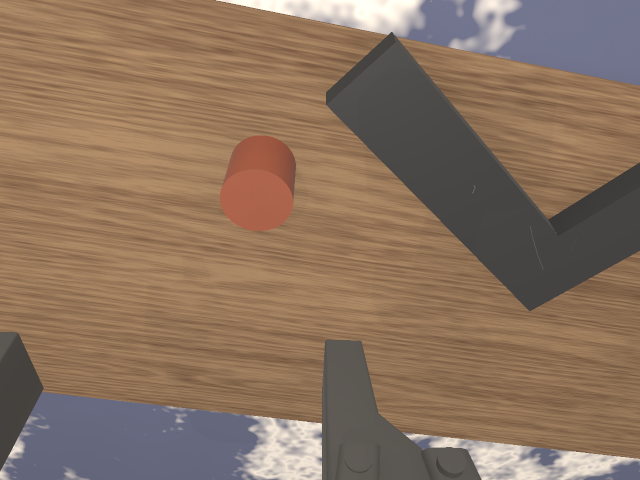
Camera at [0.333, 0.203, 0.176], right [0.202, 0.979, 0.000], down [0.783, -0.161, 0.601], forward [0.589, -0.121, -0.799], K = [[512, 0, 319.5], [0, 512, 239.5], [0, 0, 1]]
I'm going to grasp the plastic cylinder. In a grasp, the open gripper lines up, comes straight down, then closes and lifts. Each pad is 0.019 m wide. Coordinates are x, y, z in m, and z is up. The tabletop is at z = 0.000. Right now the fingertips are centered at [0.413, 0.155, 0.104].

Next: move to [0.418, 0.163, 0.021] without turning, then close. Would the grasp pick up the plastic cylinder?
Yes.
